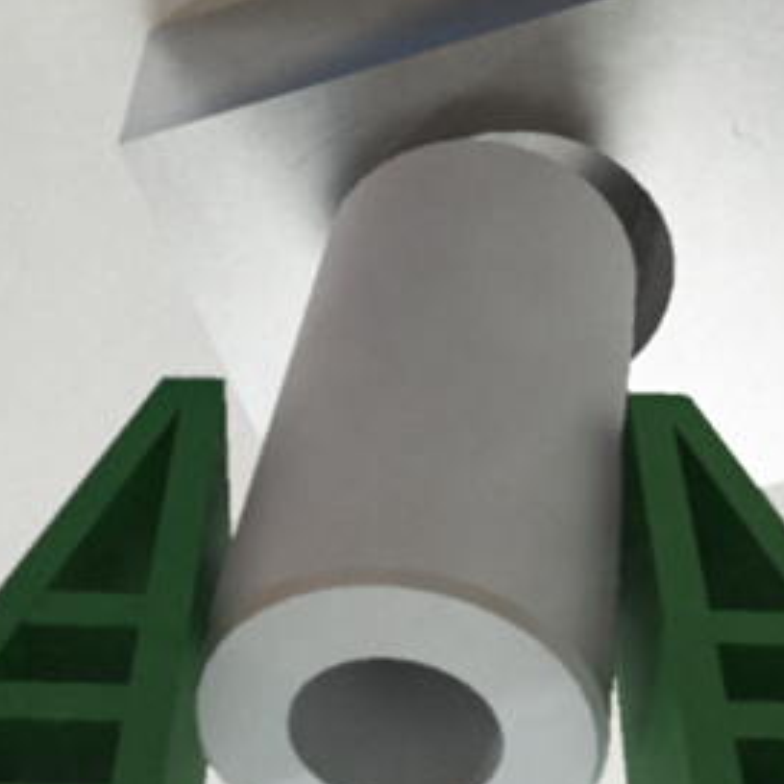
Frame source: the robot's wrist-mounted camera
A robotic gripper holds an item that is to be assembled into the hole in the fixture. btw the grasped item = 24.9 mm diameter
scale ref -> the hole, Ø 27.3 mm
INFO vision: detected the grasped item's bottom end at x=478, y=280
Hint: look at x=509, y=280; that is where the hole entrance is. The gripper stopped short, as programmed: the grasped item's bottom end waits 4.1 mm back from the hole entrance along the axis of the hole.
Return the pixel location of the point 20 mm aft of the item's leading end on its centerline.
x=450, y=431

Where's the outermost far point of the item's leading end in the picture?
x=485, y=406

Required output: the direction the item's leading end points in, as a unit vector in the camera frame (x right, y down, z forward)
[0.12, -0.62, 0.78]

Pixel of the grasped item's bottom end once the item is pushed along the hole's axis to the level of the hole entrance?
x=476, y=252

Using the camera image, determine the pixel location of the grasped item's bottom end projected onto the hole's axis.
x=511, y=308

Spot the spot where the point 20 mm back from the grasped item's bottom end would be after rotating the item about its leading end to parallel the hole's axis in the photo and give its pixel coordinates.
x=484, y=435

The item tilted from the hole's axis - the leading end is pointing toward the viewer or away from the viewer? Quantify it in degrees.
1° away

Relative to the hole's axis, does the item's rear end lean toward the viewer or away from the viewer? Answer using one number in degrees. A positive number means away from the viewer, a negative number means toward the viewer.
-1

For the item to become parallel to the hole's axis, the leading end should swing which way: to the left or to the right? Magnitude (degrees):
7° left

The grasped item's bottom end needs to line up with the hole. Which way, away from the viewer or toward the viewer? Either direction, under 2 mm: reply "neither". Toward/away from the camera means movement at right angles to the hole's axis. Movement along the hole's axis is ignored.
Away

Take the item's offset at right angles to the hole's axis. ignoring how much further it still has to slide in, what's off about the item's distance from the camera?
it's too close

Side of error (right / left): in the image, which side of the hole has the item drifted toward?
Left

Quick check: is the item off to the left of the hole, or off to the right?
It's off to the left.
